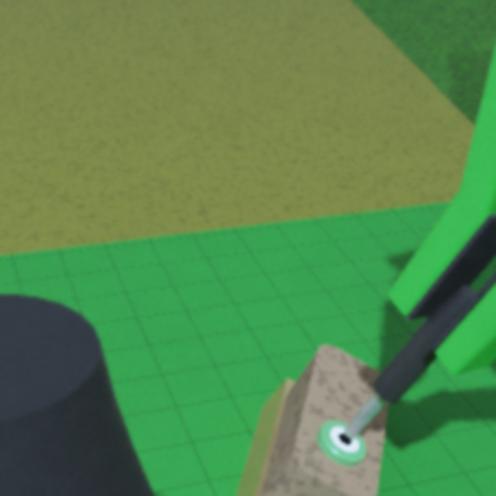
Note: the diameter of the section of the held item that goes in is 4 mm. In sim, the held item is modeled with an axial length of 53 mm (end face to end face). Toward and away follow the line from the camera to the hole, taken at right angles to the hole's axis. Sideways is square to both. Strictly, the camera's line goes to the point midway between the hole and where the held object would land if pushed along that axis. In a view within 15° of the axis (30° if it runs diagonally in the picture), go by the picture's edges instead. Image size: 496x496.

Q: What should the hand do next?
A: Tilt the held item's back end 2° to the left, pivoting on its tip. Then guide it straight in.

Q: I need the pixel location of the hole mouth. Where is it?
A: (344, 439)

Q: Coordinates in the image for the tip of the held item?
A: (349, 434)

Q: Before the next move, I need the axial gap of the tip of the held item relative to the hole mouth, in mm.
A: 2 mm

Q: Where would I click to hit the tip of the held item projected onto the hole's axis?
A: (349, 434)

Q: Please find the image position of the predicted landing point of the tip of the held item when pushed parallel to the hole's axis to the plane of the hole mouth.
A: (344, 439)

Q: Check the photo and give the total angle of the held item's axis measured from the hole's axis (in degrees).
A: 2°
